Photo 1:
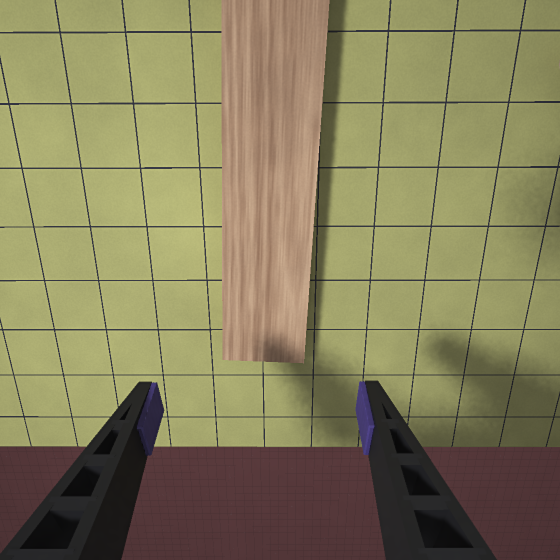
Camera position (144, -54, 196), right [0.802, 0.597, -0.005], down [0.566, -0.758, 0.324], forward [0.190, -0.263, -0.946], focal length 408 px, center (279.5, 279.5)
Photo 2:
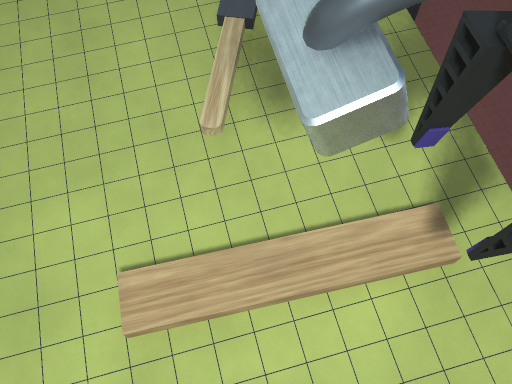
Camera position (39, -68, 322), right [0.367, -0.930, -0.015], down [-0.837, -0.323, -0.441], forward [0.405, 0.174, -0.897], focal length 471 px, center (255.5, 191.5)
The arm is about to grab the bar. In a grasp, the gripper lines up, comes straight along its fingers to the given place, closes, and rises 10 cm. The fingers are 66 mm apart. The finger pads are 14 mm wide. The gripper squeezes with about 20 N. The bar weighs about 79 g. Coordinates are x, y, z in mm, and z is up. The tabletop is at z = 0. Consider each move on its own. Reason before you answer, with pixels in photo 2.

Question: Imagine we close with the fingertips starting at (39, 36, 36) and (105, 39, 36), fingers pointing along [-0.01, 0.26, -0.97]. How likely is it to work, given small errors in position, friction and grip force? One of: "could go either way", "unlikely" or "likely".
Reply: Open fingertips: (96, 349) and (144, 248)
Their height above the table: 36 mm
Way in: clear.
Between the pads: nothing. They close 21 mm short of it.
Answer: unlikely

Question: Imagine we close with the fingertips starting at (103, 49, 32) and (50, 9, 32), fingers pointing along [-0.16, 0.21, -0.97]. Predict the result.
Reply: Open fingertips: (130, 247) and (148, 349)
Their height above the table: 32 mm
Way in: clear.
Between the pads: nothing. They close 17 mm short of it.
Answer: The fingers miss it, and close on air.

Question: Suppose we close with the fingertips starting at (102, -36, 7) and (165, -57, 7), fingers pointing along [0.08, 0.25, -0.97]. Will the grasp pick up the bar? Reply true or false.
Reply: Open fingertips: (253, 304) and (313, 233)
Their height above the table: 7 mm
Way in: a finger hits the bar at (325, 236).
Answer: false

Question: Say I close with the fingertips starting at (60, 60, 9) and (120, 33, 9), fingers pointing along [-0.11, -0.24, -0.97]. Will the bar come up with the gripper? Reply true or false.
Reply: Open fingertips: (94, 310) and (171, 244)
Their height above the table: 9 mm
Way in: clear.
The fingers overlap it by 7 mm from their tips.
They meet a corner or a slope.
That's too steep for friction to hold.
Answer: false

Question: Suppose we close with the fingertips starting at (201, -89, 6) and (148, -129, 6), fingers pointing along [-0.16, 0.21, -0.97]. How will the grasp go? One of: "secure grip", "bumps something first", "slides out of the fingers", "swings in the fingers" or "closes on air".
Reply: Open fingertips: (369, 205) and (406, 291)
Their height above the table: 6 mm
Way in: clear.
The fingers overlap it by 10 mm from their tips.
Width at the pads: 41 mm
Once gripped, the pads press on it head-on.
Weight: about 79 g
Center of mass: (289, 268)
The pads can hold that.
Answer: secure grip
